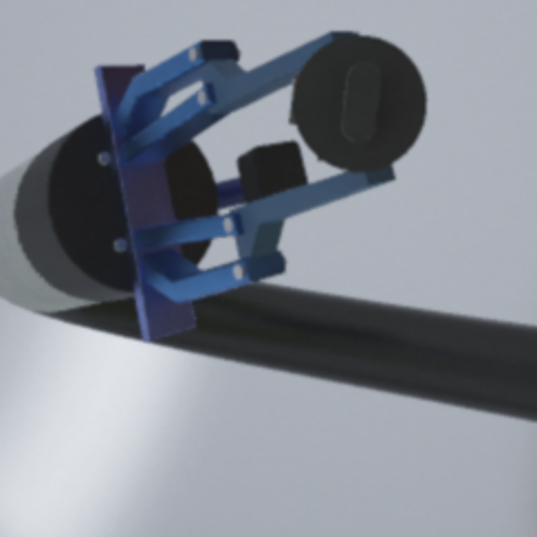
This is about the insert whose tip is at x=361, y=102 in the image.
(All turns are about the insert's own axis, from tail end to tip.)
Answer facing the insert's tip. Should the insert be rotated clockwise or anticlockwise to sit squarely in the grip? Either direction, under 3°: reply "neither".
Anticlockwise

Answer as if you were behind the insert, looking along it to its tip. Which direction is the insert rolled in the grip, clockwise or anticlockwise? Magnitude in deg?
20° anticlockwise

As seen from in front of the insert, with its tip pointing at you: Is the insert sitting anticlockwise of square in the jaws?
No

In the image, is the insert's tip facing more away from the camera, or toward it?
Toward
